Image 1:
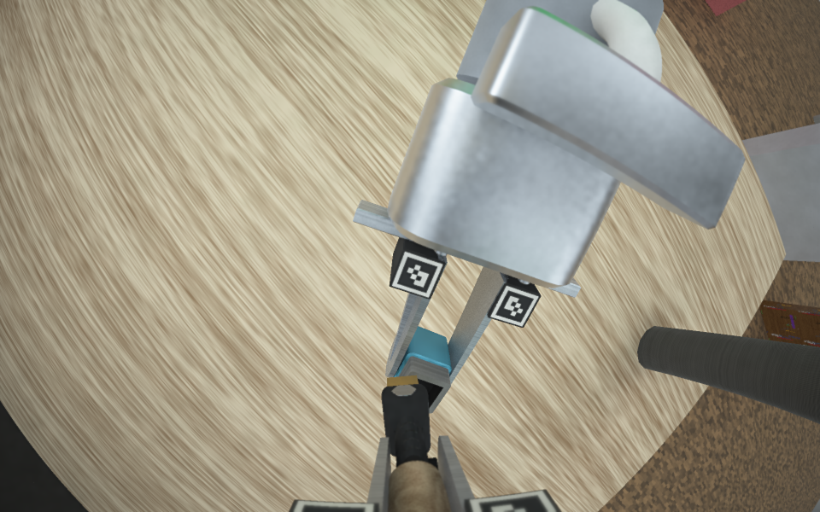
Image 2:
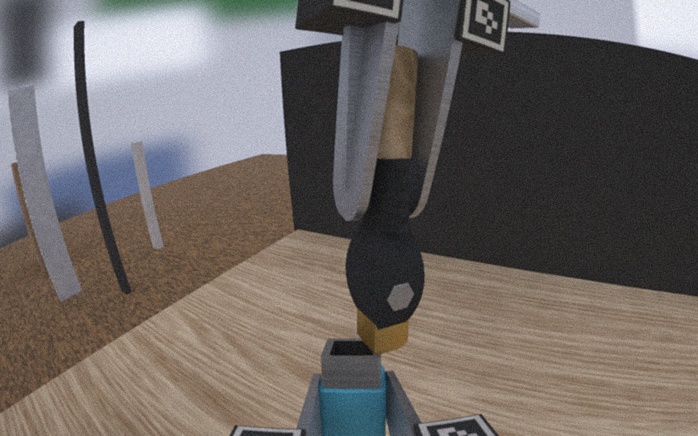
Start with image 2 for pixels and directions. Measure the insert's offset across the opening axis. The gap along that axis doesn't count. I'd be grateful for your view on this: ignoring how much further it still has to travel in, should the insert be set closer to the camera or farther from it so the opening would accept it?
farther
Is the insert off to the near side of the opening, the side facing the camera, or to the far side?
near
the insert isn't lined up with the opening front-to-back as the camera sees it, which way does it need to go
back, away from the camera
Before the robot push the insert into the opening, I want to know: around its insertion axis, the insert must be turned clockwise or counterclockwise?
Clockwise
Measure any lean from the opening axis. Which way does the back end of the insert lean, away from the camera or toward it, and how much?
Toward the camera, 13 degrees.
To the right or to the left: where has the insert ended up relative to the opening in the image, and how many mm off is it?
To the right, 10.1 mm
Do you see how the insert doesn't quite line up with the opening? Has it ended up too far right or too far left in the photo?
It's ended up too far right.
